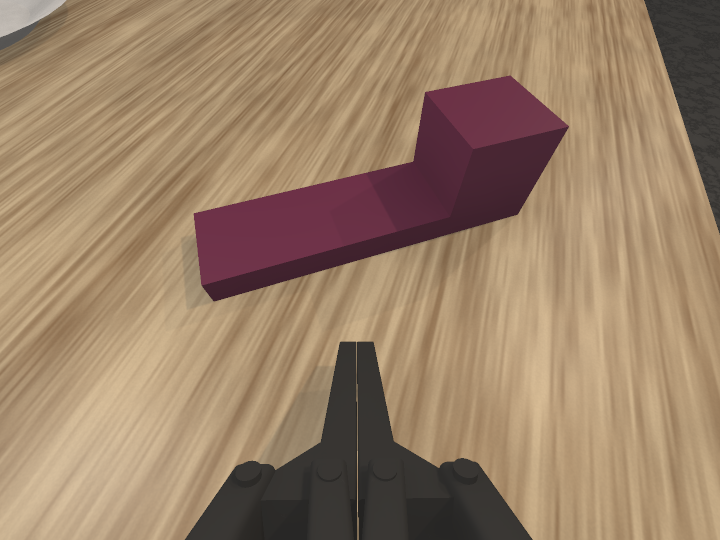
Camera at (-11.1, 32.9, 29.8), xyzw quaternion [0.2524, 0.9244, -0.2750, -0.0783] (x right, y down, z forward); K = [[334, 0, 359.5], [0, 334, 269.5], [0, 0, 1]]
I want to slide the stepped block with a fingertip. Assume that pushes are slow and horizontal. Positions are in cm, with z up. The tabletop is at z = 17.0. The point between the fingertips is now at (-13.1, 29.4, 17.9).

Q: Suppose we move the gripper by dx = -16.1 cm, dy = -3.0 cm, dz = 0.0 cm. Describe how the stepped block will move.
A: It slides along with almost no turn.

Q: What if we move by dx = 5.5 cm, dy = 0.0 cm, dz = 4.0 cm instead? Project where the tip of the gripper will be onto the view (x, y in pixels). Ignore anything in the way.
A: (135, 422)
